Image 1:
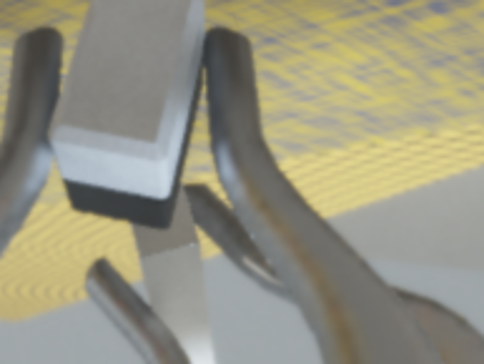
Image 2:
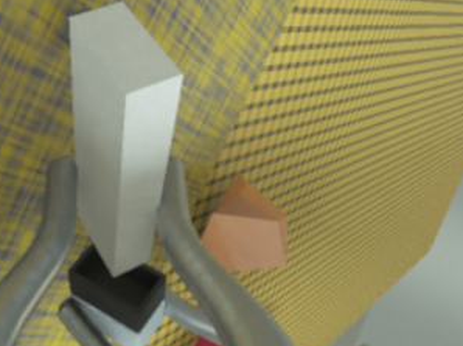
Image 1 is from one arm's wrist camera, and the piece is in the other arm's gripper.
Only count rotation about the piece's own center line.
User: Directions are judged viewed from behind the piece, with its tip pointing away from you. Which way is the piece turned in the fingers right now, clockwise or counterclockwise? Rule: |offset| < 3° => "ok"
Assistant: counterclockwise
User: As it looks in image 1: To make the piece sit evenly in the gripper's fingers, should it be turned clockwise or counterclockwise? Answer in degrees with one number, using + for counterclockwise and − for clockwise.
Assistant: 27
